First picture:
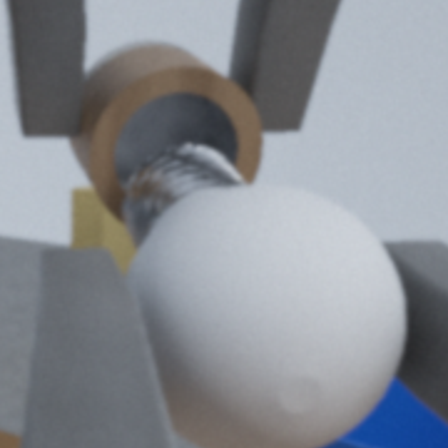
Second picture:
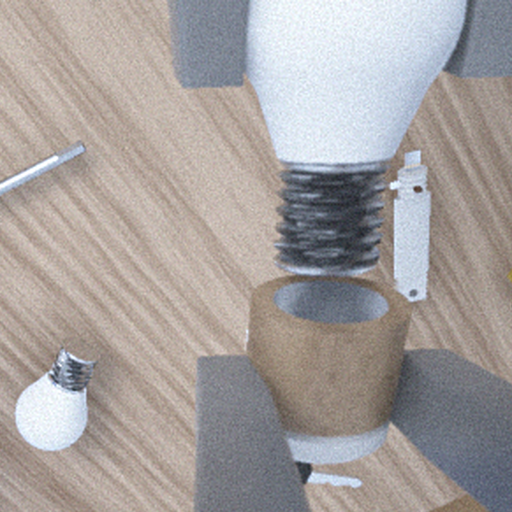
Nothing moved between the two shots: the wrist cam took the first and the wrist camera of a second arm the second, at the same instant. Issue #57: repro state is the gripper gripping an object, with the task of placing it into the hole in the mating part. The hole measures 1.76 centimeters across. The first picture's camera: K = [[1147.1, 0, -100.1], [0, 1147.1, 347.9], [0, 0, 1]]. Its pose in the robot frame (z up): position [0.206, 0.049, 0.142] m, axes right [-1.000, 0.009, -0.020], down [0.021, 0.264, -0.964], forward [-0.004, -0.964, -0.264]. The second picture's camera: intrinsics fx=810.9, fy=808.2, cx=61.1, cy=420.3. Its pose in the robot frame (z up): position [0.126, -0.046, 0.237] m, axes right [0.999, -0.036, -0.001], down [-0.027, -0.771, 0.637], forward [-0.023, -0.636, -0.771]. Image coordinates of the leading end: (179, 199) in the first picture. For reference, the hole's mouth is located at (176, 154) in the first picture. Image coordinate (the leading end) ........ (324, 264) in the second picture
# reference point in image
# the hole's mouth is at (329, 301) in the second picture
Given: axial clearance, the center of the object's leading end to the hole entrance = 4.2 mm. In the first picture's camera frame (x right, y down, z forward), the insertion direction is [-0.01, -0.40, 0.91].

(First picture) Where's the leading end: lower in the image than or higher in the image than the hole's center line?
lower

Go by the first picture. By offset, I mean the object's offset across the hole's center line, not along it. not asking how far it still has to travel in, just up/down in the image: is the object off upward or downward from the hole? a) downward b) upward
a

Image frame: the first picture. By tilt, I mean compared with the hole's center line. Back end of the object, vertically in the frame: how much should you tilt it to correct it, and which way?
6°, up

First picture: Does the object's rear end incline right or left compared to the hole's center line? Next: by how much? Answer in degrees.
right, 1°

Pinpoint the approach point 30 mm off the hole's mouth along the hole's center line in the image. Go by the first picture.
(235, 217)

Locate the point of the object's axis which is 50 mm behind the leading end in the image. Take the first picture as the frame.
(295, 386)

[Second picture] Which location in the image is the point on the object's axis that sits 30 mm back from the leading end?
(342, 63)

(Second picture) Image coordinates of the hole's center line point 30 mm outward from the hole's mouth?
(358, 102)

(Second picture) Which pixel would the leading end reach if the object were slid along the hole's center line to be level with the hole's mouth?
(321, 288)

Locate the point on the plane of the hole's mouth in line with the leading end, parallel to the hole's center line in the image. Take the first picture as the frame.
(172, 190)

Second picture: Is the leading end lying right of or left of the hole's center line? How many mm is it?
left, 1.6 mm

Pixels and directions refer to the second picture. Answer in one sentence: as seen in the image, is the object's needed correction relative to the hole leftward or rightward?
Its needed correction is rightward.
